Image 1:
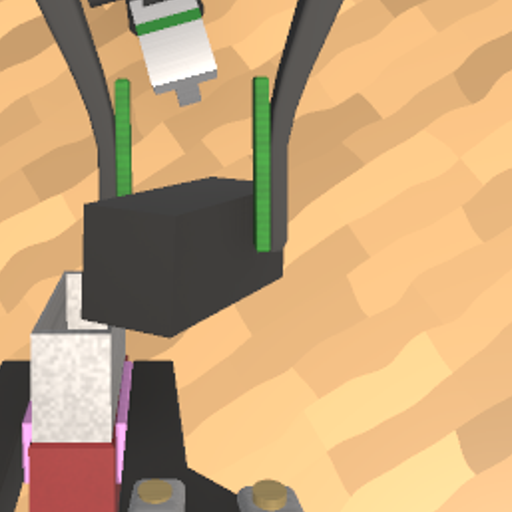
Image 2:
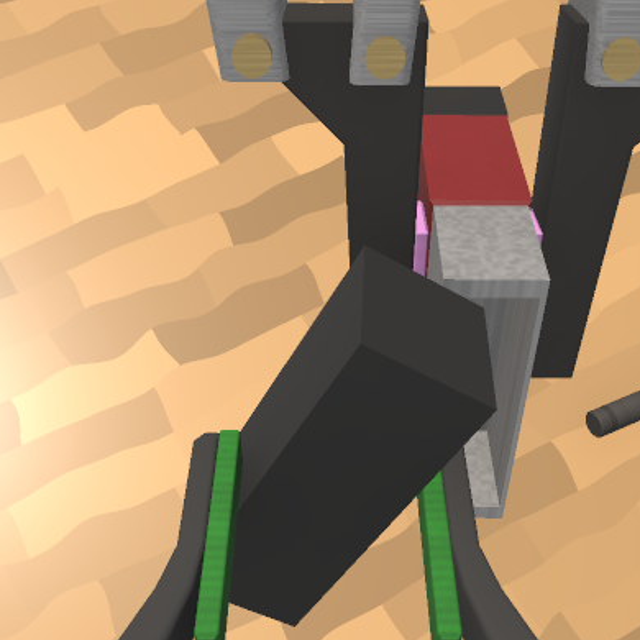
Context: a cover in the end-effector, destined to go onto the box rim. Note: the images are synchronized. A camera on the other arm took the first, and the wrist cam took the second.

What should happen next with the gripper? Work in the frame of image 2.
Swing the cover's tail end 2.0° right, pivoting on its leading end. Turn it 29.0° counterclockwise, as seen from its tail end. Shift the cover 18.8 mm right and 4.1 mm away from the camera. Then slide it straight on.
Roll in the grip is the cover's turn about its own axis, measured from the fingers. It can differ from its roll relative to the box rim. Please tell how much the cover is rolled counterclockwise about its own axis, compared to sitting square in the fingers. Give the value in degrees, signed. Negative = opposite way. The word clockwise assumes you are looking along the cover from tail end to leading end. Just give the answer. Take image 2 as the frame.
-29.0
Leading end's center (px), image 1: [192, 296]
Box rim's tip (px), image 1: [84, 297]
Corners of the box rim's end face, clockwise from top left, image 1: [64, 270], [125, 270], [110, 334], [30, 334]
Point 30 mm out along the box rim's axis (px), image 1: [82, 129]
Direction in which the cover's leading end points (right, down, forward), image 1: [-0.04, 1.00, 0.09]
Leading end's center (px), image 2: [330, 403]
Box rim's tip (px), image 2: [476, 413]
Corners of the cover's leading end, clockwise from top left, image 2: [364, 243], [483, 306], [304, 523], [204, 483]
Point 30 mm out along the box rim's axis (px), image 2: [505, 597]
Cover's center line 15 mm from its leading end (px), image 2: [324, 486]
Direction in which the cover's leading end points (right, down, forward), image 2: [0.05, -0.69, 0.72]
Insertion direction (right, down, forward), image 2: [0.02, -0.70, 0.72]
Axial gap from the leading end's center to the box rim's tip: 0.8 mm
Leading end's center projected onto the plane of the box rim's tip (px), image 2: [330, 399]
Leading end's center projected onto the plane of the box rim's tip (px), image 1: [192, 301]
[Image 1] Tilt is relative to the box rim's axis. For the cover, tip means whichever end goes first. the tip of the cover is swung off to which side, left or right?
left
